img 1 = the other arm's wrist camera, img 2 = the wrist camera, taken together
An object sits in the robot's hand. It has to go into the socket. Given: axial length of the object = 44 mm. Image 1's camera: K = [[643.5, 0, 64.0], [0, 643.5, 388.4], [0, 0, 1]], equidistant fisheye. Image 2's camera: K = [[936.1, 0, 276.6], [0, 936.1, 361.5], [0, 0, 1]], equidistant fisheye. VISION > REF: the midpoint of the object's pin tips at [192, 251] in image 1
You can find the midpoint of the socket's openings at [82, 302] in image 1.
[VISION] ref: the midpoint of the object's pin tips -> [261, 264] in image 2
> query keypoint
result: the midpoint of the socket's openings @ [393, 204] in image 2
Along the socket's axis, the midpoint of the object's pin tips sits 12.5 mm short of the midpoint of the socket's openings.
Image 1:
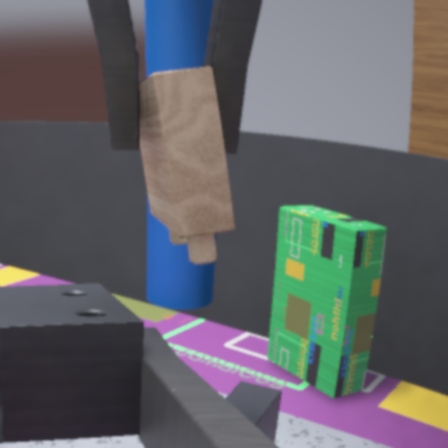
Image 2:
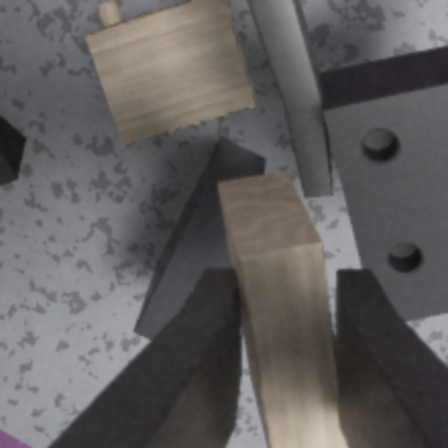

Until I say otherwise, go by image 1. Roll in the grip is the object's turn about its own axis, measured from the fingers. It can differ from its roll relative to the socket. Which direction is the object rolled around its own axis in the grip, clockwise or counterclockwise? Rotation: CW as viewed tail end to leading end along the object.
Counterclockwise
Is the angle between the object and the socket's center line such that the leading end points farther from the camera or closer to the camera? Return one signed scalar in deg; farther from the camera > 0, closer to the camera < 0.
5
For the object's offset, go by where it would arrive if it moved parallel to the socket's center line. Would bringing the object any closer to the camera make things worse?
No
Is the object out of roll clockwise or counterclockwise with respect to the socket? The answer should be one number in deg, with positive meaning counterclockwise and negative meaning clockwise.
-7
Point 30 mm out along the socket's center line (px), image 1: [82, 180]
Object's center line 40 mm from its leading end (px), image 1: [168, 93]
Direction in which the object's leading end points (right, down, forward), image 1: [0.18, 0.91, 0.38]
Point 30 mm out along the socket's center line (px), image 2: [409, 275]
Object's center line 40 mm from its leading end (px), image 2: [294, 360]
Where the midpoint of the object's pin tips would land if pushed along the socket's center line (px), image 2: [263, 235]
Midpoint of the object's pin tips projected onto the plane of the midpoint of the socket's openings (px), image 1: [190, 299]
